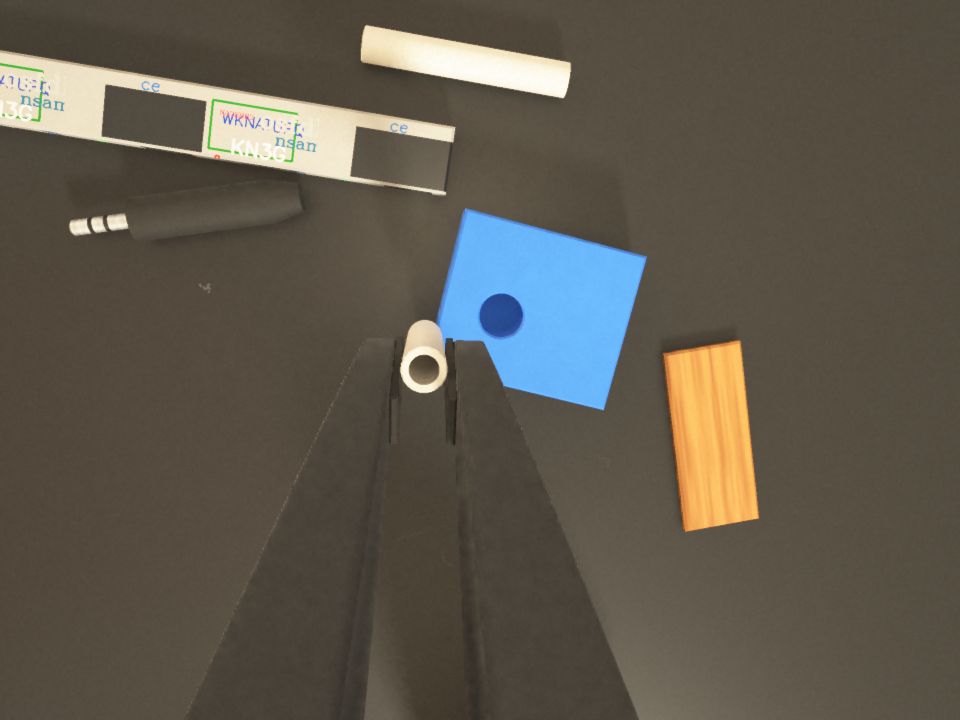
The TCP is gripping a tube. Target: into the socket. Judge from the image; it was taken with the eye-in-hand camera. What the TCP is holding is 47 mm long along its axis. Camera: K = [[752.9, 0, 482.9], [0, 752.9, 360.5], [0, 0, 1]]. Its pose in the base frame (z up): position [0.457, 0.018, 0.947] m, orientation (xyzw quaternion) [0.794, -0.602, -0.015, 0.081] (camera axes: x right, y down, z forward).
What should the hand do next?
Move the tube 17.5 mm right and 4.8 mm up in the image. Then slide it straight in.
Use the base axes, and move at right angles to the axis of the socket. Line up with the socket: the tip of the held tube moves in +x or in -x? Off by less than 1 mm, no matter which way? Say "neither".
+x
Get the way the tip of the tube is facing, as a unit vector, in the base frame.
[0.00, 0.00, -1.00]
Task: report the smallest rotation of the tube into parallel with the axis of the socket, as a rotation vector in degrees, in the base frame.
[0, 0, 0]
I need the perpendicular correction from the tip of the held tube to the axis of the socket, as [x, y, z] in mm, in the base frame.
[9.4, -15.5, 0.0]
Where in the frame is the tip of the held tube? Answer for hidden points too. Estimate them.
(424, 337)
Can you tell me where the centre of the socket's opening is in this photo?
(501, 315)
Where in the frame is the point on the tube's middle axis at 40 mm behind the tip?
(424, 363)
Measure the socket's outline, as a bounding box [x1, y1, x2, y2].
[479, 293, 523, 337]
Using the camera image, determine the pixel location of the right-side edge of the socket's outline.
(523, 315)
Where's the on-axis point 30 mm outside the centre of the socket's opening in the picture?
(516, 329)
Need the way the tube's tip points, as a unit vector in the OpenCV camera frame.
[-0.07, -0.15, 0.99]
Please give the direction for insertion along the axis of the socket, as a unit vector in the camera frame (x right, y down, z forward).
[-0.07, -0.15, 0.99]
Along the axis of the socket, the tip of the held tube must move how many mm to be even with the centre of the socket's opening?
Hard to tell from nearly end-on: probably 0 to 3 mm. A side view would help.
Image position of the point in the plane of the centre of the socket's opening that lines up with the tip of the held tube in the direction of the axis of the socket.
(424, 337)
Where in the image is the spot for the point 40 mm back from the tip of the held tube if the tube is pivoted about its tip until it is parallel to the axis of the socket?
(424, 363)
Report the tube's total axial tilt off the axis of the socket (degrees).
0 degrees
